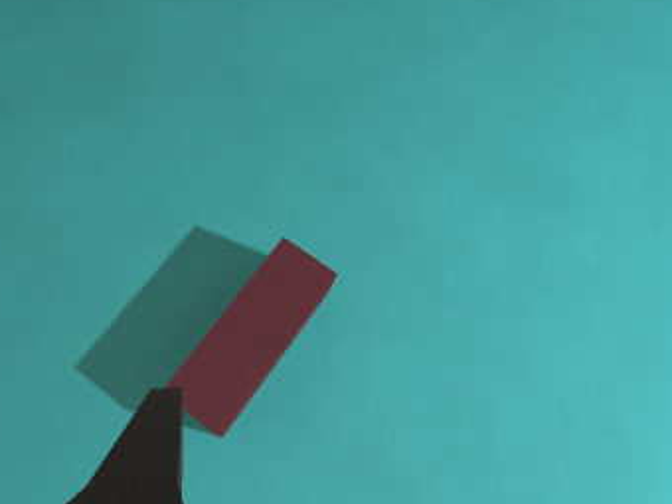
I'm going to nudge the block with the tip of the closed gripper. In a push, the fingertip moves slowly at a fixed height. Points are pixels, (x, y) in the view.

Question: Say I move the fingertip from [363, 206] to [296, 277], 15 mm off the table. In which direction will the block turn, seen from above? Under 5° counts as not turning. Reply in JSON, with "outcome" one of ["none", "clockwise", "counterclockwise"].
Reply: {"outcome": "none"}
